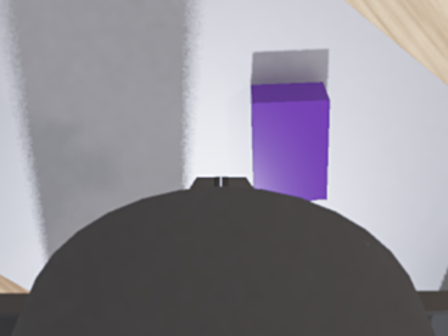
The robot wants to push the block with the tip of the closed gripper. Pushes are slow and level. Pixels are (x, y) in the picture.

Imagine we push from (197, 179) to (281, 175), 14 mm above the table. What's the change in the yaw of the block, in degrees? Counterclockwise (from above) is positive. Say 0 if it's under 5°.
30
